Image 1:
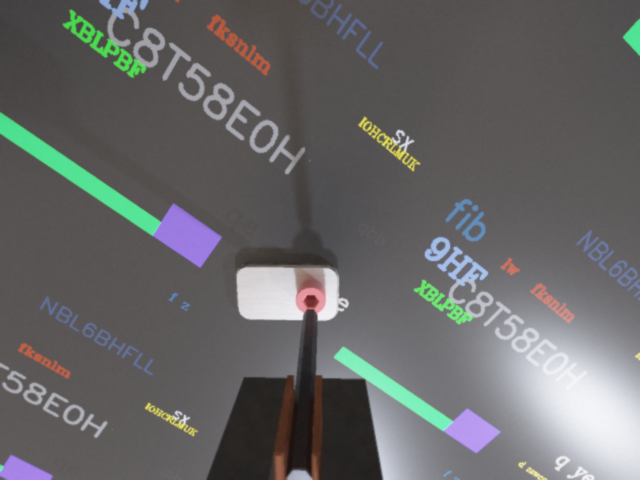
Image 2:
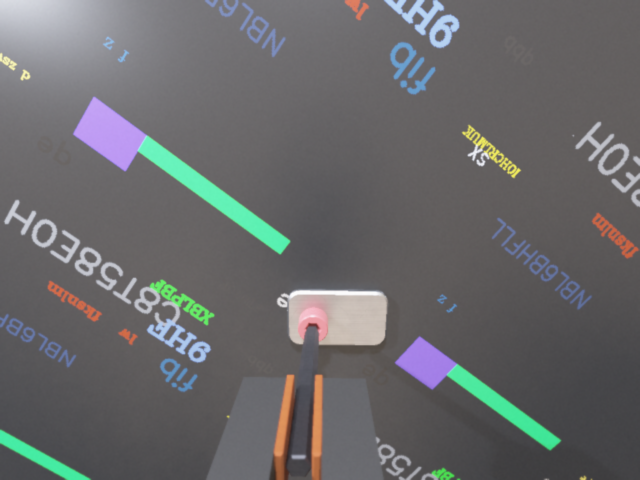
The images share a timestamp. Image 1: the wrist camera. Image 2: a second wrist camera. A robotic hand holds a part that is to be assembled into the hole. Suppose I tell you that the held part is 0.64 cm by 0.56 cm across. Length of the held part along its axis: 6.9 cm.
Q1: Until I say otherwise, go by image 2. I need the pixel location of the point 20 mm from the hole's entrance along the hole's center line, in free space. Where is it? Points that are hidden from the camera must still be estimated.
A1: (311, 354)

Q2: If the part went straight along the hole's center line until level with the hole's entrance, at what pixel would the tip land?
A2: (312, 324)

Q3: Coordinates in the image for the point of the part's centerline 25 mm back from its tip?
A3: (308, 362)

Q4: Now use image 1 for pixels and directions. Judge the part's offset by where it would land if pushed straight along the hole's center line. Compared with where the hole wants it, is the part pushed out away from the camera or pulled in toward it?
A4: Pushed out

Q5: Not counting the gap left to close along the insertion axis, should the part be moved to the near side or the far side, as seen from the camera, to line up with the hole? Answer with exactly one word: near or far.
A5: near

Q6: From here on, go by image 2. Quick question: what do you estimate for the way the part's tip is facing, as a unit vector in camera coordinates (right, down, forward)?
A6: [0.01, -0.18, 0.98]

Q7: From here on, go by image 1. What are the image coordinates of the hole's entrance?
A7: (310, 301)

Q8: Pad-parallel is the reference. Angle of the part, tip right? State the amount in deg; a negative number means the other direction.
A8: -0.3

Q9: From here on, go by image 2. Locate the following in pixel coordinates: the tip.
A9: (312, 332)

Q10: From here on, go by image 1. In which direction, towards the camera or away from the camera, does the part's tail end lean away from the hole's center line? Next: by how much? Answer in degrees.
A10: 3.7 deg away

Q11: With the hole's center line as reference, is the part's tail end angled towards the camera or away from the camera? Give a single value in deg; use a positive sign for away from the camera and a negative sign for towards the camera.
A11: 3.7

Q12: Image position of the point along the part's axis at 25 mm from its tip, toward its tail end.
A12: (307, 352)

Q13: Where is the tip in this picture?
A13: (310, 314)

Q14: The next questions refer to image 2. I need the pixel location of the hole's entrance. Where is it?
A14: (312, 329)

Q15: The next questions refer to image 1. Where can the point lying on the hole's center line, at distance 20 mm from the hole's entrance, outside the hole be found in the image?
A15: (308, 324)

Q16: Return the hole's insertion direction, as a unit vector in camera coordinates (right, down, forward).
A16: [0.00, -0.28, 0.96]

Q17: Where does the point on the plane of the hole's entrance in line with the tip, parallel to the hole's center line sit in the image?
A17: (311, 306)

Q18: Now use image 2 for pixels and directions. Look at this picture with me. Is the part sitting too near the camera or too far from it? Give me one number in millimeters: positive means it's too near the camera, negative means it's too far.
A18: +2.6 mm
